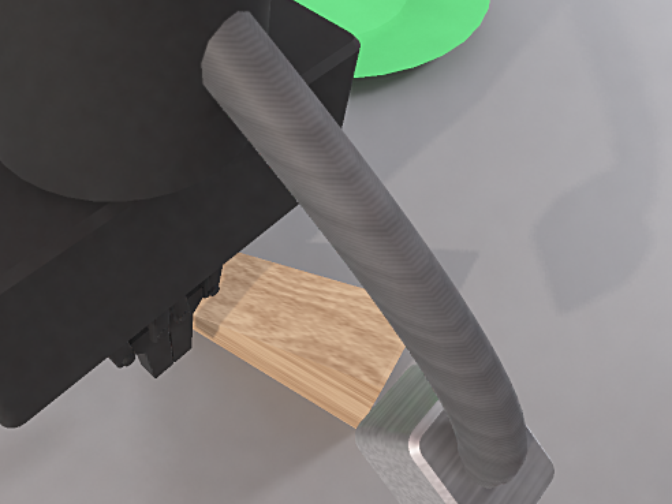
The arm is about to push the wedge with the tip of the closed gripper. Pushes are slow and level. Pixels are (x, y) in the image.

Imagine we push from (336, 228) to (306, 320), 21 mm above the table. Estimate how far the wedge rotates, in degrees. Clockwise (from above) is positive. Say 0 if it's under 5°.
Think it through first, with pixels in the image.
In the image, it goes mostly down.
The center of mass is at (302, 329). Projected to the push's height, it's at (303, 323).
The push's line passes through the center of mass.
Pushing down, through the center of mass, slides it with almost no turn.
Answer: 0
